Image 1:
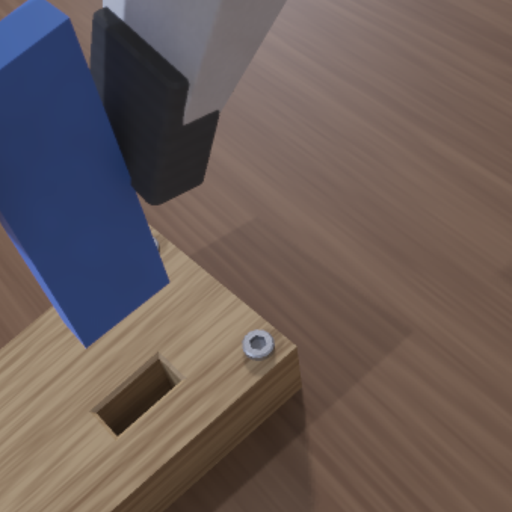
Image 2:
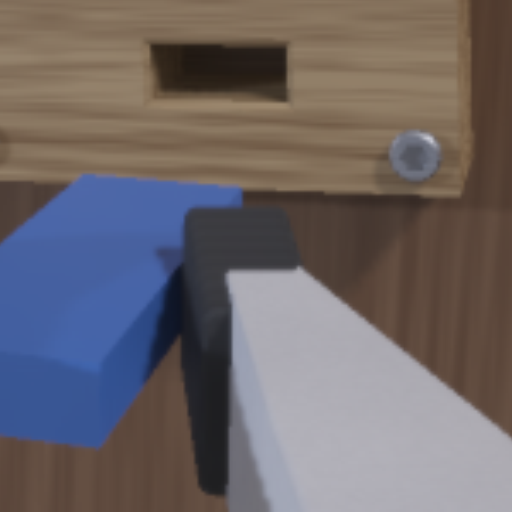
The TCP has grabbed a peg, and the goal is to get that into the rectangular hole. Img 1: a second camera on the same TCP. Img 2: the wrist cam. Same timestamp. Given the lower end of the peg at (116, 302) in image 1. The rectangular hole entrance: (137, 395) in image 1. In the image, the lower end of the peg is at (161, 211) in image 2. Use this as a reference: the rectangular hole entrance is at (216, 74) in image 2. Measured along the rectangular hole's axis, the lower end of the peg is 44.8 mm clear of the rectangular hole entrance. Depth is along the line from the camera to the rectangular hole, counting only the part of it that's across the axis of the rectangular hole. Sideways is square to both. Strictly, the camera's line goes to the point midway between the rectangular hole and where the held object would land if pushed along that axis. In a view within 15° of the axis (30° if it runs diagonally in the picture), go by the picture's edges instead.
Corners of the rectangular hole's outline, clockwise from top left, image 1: (94, 411), (158, 356), (181, 378), (116, 435)
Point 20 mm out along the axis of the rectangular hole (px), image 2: (182, 106)
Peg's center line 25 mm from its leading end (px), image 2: (99, 278)
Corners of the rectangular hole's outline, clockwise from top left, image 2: (148, 45), (285, 47), (286, 104), (150, 101)
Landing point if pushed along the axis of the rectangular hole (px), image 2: (241, 120)
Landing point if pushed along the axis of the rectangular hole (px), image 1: (167, 404)
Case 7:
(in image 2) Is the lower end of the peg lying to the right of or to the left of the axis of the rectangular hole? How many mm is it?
3.4 mm right
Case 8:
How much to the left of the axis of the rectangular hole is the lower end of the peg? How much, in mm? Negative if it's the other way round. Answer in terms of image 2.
-3.4
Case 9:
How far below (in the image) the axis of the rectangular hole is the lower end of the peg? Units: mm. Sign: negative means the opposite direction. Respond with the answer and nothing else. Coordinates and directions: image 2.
6.1
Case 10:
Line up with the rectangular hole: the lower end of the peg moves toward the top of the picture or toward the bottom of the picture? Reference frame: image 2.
Up
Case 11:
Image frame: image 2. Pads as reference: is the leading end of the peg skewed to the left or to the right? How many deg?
17° right
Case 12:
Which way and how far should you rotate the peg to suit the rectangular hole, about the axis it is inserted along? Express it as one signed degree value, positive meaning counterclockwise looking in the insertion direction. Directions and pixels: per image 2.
+3°
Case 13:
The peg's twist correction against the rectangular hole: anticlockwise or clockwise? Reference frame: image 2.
The twist correction is anticlockwise.
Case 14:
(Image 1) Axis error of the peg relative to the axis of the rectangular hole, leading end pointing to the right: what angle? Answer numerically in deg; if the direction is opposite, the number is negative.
0
